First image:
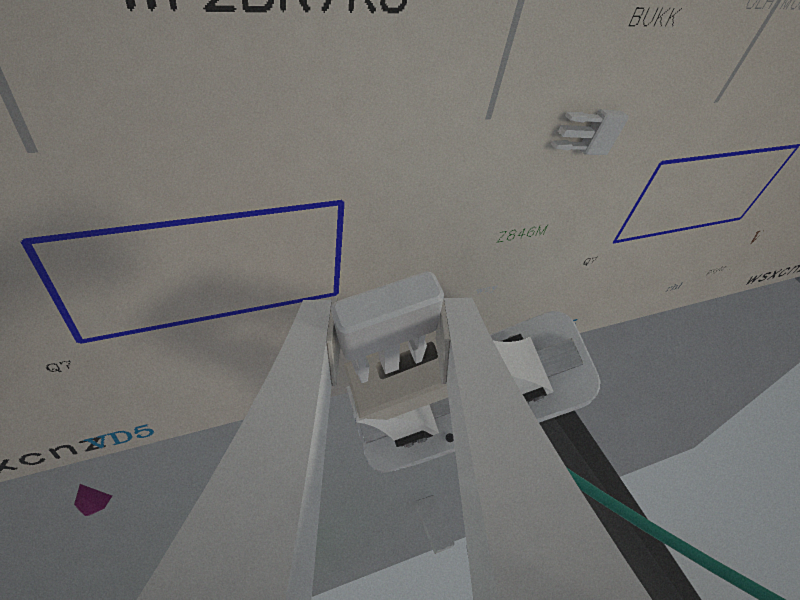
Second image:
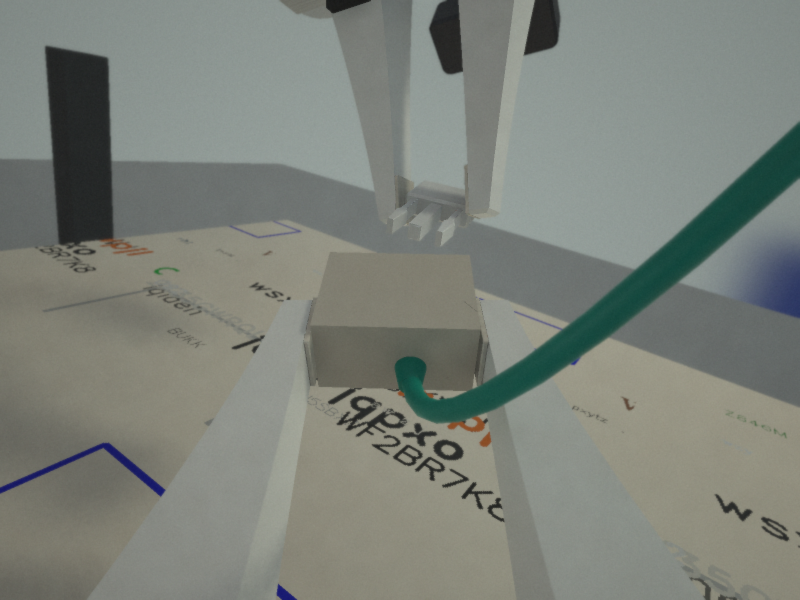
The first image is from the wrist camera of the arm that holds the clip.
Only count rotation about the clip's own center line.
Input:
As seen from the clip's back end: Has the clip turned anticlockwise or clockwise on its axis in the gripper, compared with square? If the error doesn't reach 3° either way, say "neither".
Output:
anticlockwise
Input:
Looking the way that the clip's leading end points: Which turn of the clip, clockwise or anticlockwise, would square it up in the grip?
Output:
clockwise
